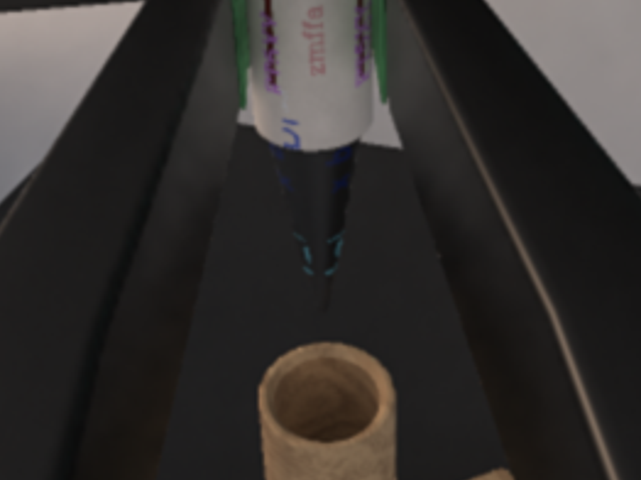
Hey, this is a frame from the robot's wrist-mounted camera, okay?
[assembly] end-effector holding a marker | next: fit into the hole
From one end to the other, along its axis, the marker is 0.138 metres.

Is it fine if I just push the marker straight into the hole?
Yes. It's lined up and straight, so guide it straight in.
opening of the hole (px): [326, 392]
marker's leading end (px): [322, 308]
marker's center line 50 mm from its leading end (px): [310, 42]
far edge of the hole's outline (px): [324, 352]
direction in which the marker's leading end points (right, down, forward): [0.05, 0.91, 0.42]
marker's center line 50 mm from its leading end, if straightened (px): [309, 42]
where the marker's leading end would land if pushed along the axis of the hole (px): [326, 393]
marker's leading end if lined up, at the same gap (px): [322, 307]
